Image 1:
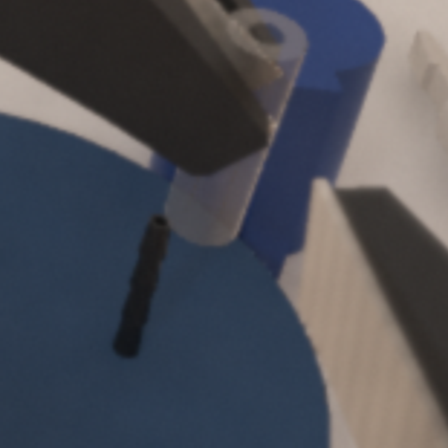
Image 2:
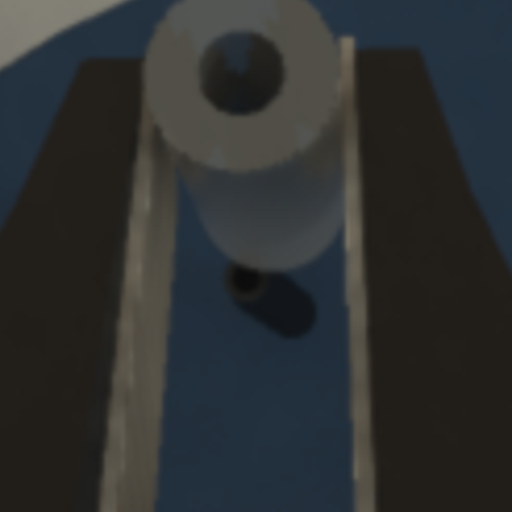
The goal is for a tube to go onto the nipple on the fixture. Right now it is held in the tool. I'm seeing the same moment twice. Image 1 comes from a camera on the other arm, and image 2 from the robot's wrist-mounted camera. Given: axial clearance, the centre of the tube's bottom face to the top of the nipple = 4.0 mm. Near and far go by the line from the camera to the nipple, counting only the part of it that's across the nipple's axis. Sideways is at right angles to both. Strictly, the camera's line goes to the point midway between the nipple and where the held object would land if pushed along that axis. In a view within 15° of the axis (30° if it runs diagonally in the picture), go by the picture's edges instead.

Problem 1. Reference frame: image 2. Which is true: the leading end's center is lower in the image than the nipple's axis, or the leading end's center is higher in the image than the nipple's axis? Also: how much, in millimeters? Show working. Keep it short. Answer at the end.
Leading end at [273, 195], nipple at [246, 277]
Gap along the axis ≈ 4.0 mm
Pushed straight on, it lands at [280, 204]
Its miss has a component of 73.2 px toward the top of the picture
Scale that way ≈ 15.03 px/mm
Offset = 73.2 / 15.03 = 4.9 mm
=> 4.9 mm higher

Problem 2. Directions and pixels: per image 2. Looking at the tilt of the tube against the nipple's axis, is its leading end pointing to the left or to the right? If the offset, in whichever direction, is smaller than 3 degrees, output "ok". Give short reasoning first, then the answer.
Leading end at [273, 195]
30 mm back along its center line: [245, 87]
If it were straight, that would be at [196, 107]
The difference has a component of 48.2 px to the right
At about 18.96 px/mm, that's 48.2 / 18.96 = 2.5 mm
Its back end leans asin(2.5 / 30) = 5° that way, so its leading end points to the left
=> left

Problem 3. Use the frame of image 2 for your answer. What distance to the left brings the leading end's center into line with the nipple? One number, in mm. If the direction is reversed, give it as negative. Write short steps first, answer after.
Leading end at [273, 195], nipple at [246, 277]
Gap along the axis ≈ 4.0 mm
Pushed straight on, it lands at [280, 204]
Its miss has a component of 34.6 px to the right
Scale that way ≈ 14.57 px/mm
Offset = 34.6 / 14.57 = 2.4 mm
=> 2.4

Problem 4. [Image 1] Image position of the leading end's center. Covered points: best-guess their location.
[200, 220]

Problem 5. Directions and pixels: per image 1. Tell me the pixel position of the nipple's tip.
[160, 221]

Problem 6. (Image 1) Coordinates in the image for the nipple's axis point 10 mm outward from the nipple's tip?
[176, 165]

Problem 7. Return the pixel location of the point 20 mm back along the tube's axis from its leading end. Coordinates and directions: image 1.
[238, 112]

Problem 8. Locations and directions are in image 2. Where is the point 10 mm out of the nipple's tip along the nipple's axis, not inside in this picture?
[223, 260]

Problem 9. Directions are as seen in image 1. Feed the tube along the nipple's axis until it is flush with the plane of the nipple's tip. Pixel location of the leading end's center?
[193, 242]
